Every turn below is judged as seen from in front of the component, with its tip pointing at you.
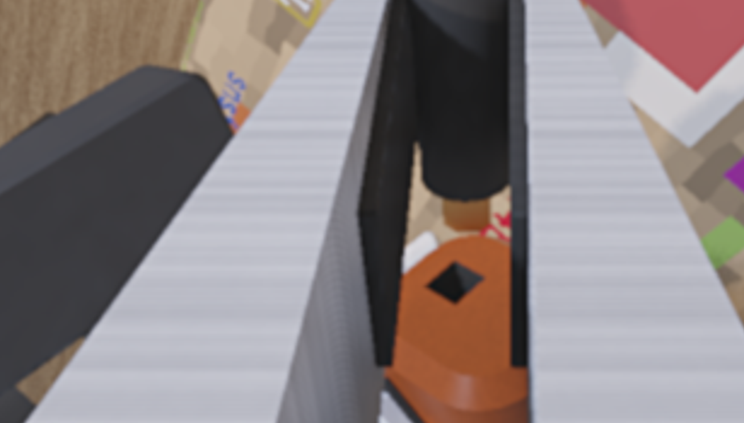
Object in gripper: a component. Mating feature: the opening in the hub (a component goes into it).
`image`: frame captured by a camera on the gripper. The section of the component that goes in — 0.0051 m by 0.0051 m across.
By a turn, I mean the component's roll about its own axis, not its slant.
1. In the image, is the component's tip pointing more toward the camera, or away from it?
away
